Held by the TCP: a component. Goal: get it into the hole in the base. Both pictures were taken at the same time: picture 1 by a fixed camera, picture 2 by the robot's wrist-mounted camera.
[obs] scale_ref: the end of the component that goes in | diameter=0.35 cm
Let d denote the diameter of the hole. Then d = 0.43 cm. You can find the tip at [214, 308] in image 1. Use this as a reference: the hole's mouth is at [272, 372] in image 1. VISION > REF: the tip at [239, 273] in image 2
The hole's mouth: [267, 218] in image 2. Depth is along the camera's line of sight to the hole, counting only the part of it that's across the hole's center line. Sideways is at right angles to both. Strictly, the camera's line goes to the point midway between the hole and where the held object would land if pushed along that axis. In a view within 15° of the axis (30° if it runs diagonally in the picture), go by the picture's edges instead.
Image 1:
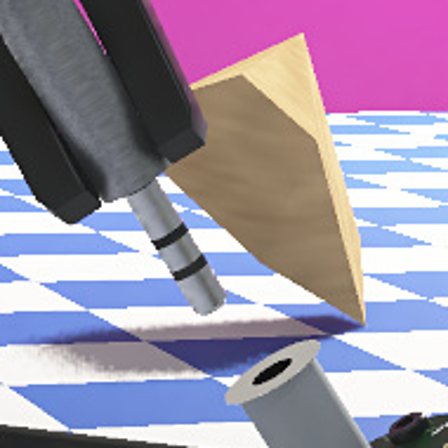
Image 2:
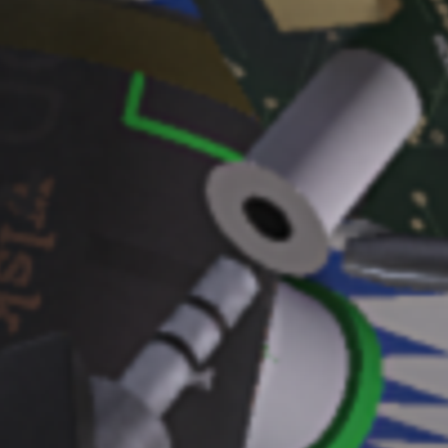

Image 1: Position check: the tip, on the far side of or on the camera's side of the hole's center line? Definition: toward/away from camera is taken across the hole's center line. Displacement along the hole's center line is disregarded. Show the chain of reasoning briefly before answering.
Image 1: tip at [214, 308], hole at [272, 372]
Image 2: tip at [239, 273], hole at [267, 218]
Let g be the gap along the axis, d the offset away from image 1's camera, and s the offset to the right in image 1
s ≈ -1.5 mm
In image 1 it looks 7.9 mm out along the axis: 0.96 g + 0.27 d = 7.9
In image 2 it looks 4.0 mm out along the axis: 0.83 g - 0.44 d + 0.35 s = 4.0
Solving: g = 7.3 mm, d = 3.4 mm
=> Far side
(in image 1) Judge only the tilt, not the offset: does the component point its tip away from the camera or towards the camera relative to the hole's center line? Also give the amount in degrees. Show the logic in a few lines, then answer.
Tip at [214, 308]
30 mm back along its center line: [46, 32]
If it were straight, that would be at [42, 35]
The difference has a component of 0.1 px away from the camera
At about 1.42 px/mm, that's 0.1 / 1.42 = 0.1 mm
Its tail end leans asin(0.1 / 30) = 0° that way
=> 0°
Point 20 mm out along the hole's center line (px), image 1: [159, 191]
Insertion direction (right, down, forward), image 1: [0.52, 0.82, 0.25]
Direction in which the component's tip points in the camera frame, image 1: [0.51, 0.83, 0.25]
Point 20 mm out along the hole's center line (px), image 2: [104, 414]
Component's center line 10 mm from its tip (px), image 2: [157, 375]
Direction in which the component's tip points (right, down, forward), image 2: [0.52, -0.56, 0.65]
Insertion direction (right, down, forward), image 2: [0.53, -0.55, 0.65]
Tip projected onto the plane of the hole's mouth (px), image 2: [295, 205]
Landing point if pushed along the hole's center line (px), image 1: [254, 372]
